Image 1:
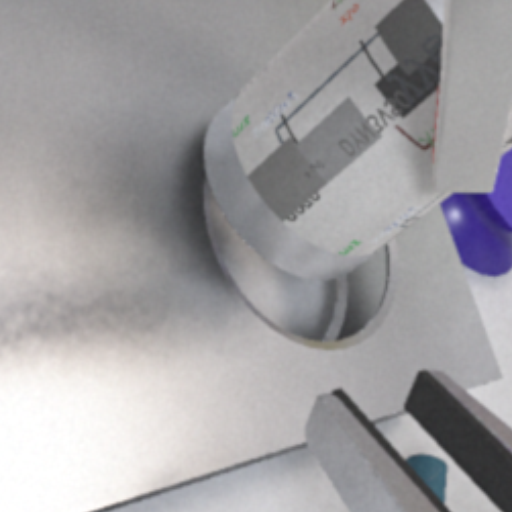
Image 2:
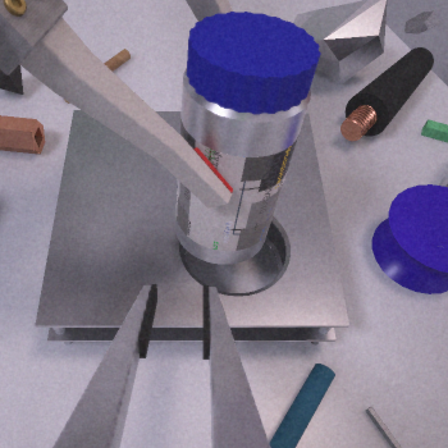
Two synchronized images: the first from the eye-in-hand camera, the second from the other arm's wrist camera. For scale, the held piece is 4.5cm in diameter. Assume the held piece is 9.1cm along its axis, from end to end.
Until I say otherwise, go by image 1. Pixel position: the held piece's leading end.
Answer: (285, 190)

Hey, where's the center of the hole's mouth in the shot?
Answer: (309, 223)

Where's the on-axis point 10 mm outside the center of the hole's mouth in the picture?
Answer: (337, 205)

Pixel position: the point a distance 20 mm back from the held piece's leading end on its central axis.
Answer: (342, 140)

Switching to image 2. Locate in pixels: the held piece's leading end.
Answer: (220, 231)

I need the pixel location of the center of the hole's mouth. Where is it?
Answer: (234, 245)

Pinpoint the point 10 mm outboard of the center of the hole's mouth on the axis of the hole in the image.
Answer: (237, 234)

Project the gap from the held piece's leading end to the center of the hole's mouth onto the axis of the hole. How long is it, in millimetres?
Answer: 3.0 mm

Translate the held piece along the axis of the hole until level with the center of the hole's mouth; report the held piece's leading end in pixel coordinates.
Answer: (219, 234)

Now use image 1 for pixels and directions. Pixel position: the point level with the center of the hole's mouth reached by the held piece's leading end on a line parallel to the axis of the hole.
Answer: (277, 196)

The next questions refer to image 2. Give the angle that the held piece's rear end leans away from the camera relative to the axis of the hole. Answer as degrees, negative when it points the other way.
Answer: 8

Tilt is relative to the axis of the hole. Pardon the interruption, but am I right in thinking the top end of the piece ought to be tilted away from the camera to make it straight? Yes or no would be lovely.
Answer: No

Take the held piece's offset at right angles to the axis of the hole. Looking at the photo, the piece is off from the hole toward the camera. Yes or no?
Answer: No

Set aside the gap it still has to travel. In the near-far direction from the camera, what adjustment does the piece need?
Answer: Move it nearer the camera.

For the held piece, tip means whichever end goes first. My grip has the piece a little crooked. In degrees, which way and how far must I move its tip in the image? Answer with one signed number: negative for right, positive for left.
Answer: -2°

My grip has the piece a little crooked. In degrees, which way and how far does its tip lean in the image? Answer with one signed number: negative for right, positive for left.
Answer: 2°

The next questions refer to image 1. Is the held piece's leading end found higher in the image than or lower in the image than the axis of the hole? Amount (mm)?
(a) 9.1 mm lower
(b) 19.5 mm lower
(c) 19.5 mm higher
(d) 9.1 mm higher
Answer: d

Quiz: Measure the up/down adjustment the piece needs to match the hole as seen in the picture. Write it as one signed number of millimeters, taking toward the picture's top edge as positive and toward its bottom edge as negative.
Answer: -9.1 mm
